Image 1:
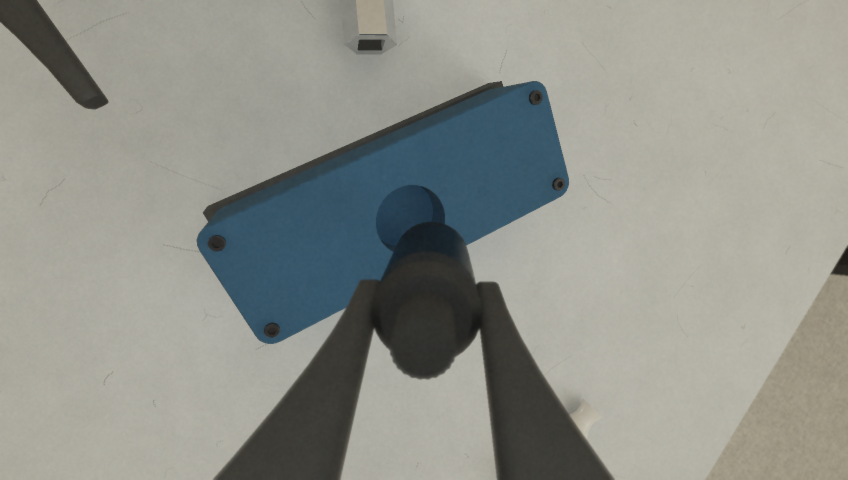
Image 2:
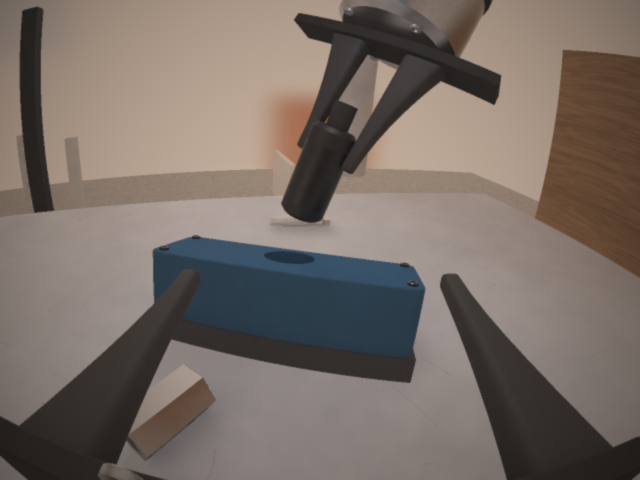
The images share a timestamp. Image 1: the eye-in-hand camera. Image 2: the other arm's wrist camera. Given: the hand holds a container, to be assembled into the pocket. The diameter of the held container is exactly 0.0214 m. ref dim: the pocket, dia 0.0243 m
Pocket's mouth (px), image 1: (411, 221)
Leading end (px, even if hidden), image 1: (431, 256)
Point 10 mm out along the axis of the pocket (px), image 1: (420, 227)
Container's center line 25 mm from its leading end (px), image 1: (429, 284)
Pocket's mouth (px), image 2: (289, 257)
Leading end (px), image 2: (300, 214)
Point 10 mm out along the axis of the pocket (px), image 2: (291, 236)
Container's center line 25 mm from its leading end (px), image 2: (320, 166)
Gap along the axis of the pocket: 20 mm
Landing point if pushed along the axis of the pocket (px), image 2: (296, 255)
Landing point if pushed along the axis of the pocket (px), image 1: (412, 238)

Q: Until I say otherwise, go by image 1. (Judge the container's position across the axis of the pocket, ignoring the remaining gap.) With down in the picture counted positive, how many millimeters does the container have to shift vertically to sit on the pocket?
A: -6 mm

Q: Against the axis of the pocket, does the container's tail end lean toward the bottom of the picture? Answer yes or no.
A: No

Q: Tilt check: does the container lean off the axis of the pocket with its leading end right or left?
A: Right

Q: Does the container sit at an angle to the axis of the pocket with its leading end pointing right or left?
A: Right

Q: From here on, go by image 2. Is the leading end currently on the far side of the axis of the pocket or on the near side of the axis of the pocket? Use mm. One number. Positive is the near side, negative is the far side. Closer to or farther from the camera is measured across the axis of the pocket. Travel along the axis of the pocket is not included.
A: -5

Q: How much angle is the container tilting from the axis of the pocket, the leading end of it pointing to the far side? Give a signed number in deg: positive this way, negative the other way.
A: 13.6

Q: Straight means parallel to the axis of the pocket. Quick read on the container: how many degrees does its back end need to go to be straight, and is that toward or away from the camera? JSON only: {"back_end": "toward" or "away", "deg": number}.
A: {"back_end": "away", "deg": 13.6}

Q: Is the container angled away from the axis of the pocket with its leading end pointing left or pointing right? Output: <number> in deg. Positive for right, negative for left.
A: -15.9
